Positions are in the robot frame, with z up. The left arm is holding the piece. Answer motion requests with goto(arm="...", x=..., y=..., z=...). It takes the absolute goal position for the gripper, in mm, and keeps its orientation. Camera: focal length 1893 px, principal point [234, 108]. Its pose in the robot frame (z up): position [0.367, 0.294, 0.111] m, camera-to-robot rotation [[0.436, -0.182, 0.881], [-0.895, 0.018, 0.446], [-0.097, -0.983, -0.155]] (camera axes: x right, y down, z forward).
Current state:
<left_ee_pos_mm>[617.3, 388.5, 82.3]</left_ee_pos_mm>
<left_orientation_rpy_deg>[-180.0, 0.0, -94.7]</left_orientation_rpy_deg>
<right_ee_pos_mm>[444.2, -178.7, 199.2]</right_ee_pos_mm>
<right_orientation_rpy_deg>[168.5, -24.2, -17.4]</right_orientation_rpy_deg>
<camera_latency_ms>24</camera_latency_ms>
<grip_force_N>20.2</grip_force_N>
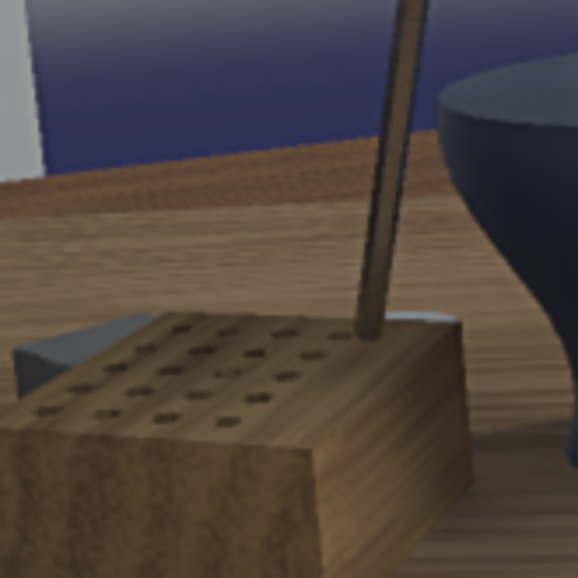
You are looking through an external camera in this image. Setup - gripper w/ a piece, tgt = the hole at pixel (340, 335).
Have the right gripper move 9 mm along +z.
goto(arm="right", x=444.2, y=-178.7, z=208.2)
